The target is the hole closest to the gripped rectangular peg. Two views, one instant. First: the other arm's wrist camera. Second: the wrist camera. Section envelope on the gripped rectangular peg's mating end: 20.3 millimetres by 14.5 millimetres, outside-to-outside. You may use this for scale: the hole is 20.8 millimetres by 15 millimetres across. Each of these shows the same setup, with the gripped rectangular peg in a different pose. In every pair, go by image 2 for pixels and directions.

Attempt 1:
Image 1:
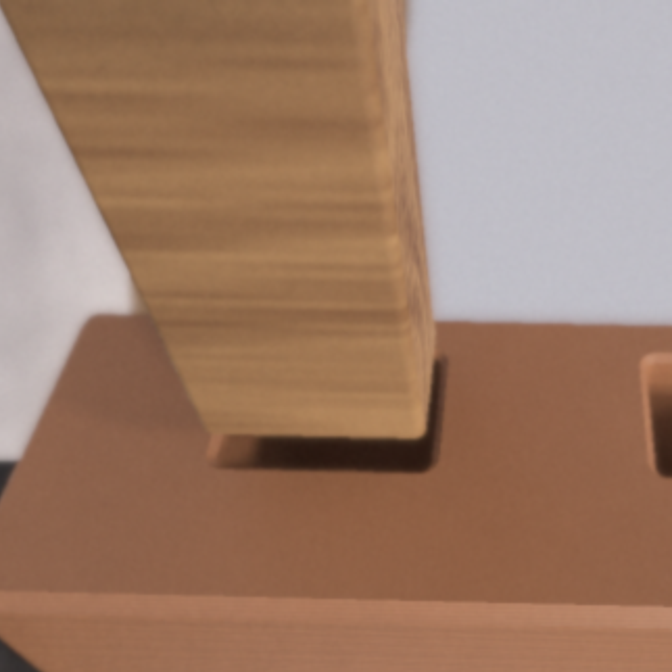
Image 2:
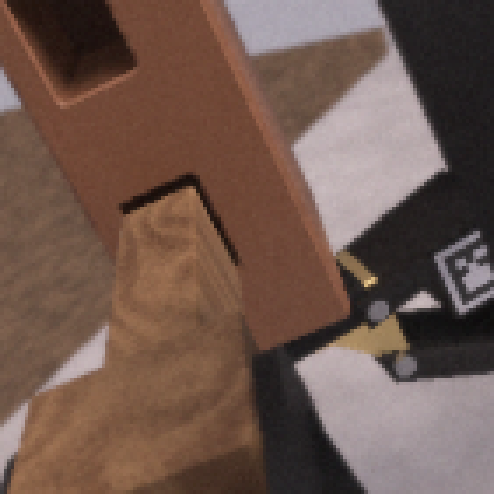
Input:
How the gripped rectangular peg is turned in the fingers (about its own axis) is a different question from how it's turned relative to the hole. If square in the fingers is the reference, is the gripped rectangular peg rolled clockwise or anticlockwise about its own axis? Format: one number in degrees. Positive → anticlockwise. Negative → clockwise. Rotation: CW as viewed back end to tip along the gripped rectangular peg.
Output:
0
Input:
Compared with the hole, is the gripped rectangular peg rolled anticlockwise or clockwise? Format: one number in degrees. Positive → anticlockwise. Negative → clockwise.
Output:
0
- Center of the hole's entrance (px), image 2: (180, 238)
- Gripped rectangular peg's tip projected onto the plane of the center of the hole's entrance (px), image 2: (180, 238)

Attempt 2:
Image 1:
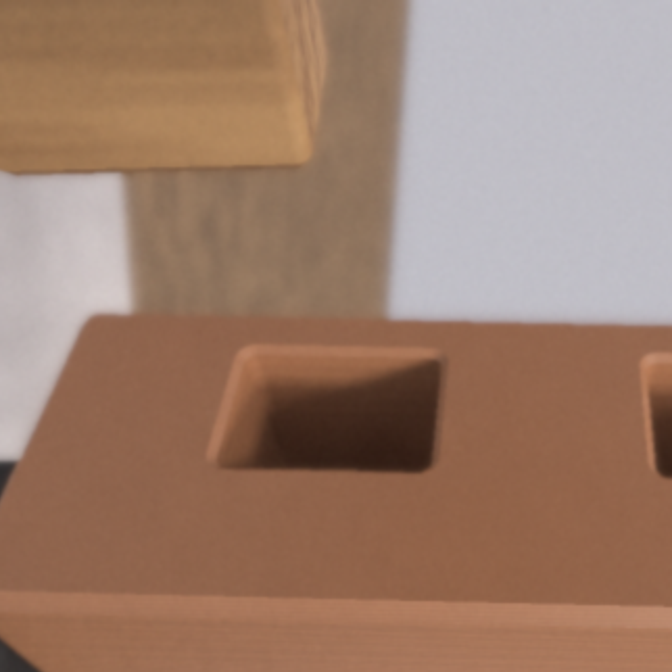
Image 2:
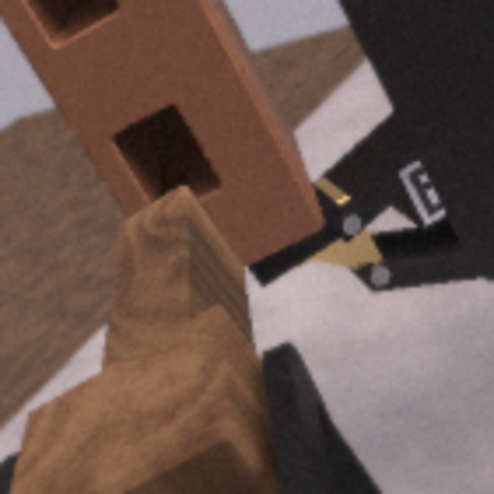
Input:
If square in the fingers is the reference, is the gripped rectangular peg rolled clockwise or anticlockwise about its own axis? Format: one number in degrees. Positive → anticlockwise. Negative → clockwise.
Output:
7
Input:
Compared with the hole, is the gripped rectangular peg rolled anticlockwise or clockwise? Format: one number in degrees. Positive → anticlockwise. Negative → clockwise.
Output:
4
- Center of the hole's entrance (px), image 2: (167, 163)
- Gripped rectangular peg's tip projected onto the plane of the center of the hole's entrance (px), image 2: (181, 183)

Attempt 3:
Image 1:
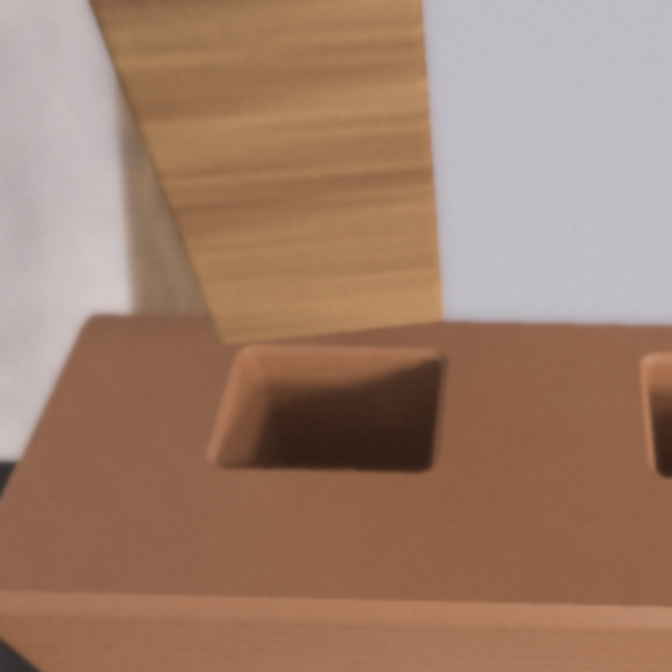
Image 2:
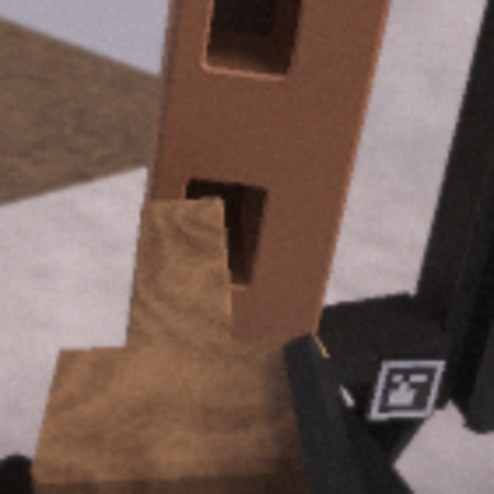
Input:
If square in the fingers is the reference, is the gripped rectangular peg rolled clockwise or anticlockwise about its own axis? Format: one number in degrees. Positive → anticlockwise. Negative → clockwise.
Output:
-22
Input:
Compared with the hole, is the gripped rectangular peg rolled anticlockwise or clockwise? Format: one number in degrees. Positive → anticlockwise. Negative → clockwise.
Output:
11
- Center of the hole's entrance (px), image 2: (219, 235)
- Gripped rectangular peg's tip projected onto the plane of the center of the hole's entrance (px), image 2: (184, 229)

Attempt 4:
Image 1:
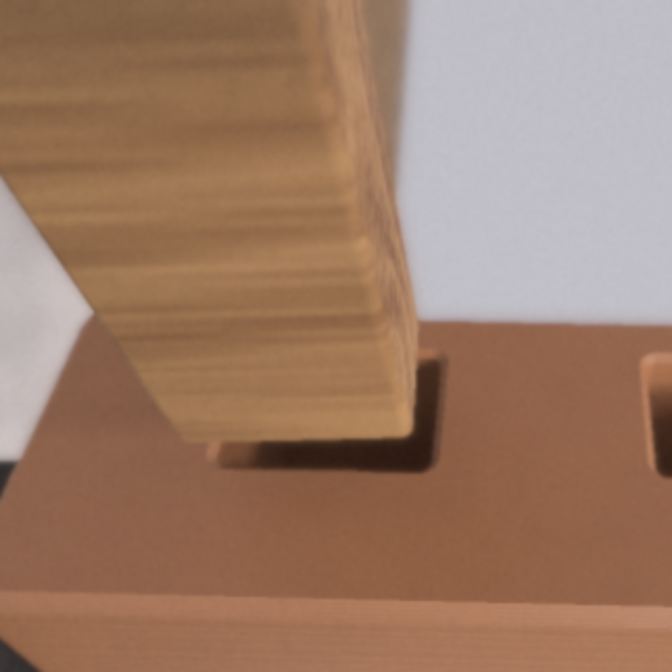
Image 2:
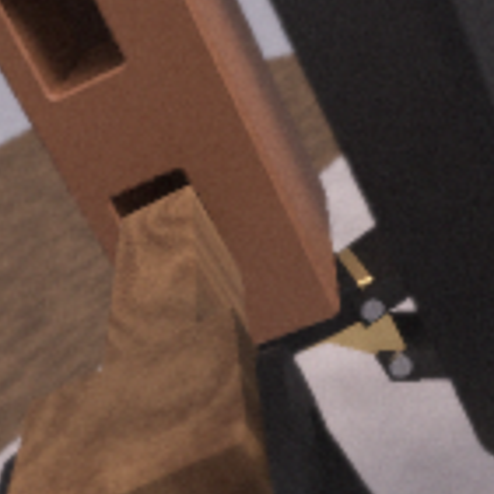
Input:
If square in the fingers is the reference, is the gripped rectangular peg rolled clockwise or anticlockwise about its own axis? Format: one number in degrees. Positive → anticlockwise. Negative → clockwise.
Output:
3
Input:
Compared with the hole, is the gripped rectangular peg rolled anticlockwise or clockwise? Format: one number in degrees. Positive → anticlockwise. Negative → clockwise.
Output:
2
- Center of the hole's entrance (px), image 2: (169, 231)
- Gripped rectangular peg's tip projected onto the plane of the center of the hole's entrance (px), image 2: (184, 230)
